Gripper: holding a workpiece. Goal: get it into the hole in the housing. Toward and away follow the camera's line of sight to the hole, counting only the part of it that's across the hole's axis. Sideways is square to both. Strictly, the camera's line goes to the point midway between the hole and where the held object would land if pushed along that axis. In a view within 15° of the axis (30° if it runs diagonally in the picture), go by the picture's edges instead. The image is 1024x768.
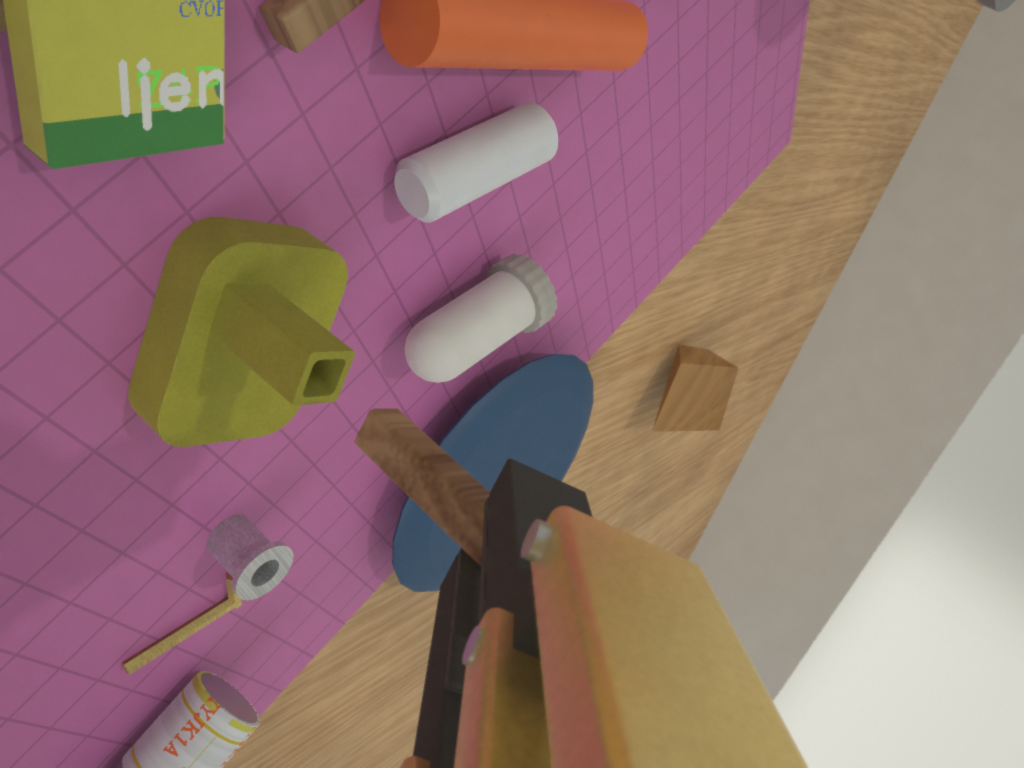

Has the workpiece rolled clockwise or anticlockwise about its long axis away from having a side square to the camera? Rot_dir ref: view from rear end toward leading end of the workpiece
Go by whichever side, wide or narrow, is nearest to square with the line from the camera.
anticlockwise
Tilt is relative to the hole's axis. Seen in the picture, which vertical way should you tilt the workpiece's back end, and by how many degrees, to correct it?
Up, 3°
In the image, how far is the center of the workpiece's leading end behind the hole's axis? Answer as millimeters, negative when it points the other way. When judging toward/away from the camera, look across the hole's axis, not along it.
-0.2
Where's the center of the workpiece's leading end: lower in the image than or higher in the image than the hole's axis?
lower
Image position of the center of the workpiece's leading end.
(375, 425)
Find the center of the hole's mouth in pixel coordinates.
(324, 378)
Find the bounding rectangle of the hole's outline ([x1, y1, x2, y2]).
[300, 358, 347, 398]
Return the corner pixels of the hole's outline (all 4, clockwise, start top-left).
(315, 360), (347, 358), (333, 395), (300, 398)
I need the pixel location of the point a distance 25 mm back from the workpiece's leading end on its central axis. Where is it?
(460, 504)
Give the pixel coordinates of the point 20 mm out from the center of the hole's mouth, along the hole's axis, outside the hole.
(388, 431)
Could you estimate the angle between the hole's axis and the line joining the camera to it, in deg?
53°
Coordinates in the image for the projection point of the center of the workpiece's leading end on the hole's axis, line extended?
(378, 422)
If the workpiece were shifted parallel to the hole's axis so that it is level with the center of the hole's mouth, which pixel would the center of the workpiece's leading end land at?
(321, 380)
